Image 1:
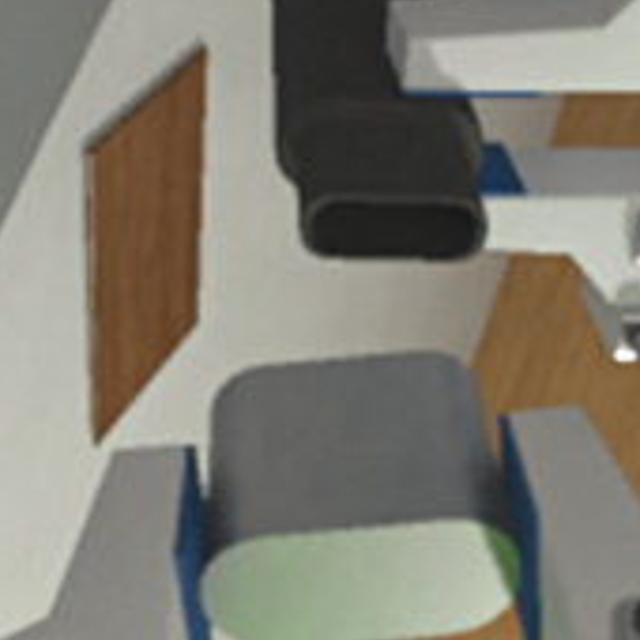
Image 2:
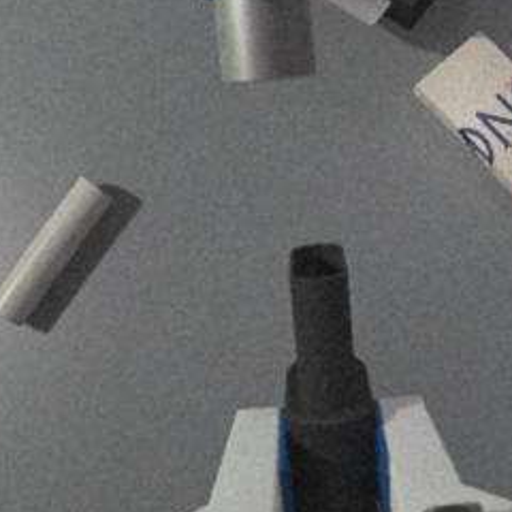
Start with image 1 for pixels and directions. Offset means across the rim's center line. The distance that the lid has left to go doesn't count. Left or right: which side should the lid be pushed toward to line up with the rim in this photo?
right

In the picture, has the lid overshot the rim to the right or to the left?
It has overshot to the left.

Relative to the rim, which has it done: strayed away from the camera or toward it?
away

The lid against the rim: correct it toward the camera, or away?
toward the camera

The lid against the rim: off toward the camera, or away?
away

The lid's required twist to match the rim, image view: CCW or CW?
CW

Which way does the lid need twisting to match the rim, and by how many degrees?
Clockwise, 8°

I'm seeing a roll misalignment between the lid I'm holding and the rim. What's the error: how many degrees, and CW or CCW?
8° CCW
